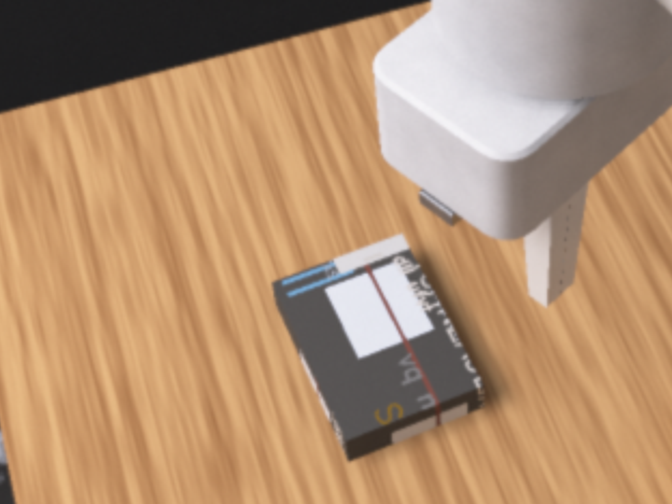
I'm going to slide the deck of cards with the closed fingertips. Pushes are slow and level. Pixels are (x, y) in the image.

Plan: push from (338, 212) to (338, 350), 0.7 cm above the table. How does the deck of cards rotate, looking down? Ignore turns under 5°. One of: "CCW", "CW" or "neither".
CCW
